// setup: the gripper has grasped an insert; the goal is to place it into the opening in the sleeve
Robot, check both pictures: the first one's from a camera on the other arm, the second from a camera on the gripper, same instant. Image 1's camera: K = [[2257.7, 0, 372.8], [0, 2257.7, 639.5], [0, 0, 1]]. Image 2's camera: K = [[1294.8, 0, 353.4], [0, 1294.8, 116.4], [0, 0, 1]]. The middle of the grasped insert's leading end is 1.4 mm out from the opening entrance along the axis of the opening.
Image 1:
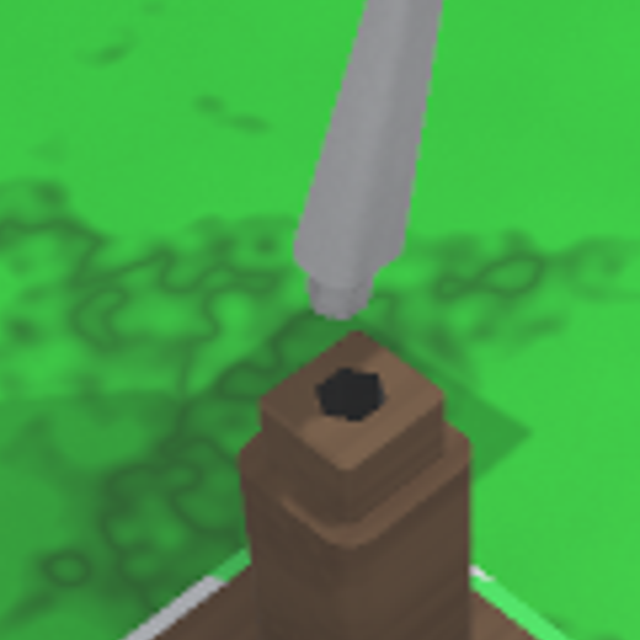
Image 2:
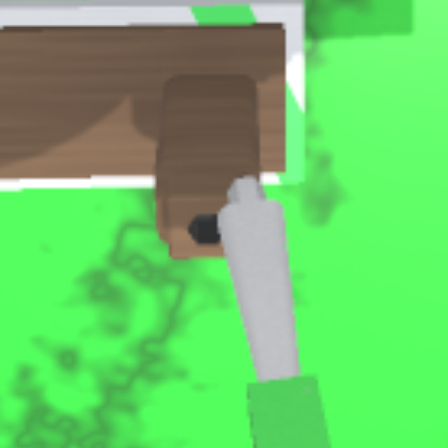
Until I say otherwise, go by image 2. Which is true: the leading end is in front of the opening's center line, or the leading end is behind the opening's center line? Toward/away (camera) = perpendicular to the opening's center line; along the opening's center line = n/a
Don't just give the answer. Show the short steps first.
Image 2: leading end at [245, 189], opening at [207, 229]
Image 1: leading end at [336, 298], opening at [351, 394]
Let g be the gap along the axis, d the offset away from image 2's camera, and s the offset to the right in image 2
s ≈ 5.1 mm
In image 2 it looks -5.4 mm out along the axis: 0.54 g + 0.84 d - 0.02 s = -5.4
In image 1 it looks 7.4 mm out along the axis: 0.67 g - 0.57 d + 0.47 s = 7.4
Solving: g = 1.4 mm, d = -7.2 mm
Answer: in front

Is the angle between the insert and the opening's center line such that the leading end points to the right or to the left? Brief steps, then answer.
Leading end at [245, 189]
30 mm back along its center line: [276, 360]
If it were straight, that would be at [248, 327]
The difference has a component of 28.7 px to the right
At about 8.84 px/mm, that's 28.7 / 8.84 = 3.2 mm
Its tail end leans asin(3.2 / 30) = 6° that way, so its leading end points to the left
Answer: left

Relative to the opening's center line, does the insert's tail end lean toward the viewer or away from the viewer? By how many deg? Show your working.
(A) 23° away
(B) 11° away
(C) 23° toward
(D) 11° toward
If it were straight, the insert would be seen about 31° from end-on
It's seen about 42° from end-on
Its tail end leans 42 - 31 = 11° away from the viewer, so its leading end points toward the viewer
Answer: B
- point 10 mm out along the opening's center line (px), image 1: [345, 299]
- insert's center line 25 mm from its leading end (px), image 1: [393, 52]
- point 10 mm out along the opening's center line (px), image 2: [206, 271]
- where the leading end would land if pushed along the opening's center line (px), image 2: [245, 183]
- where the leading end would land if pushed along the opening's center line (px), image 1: [337, 311]
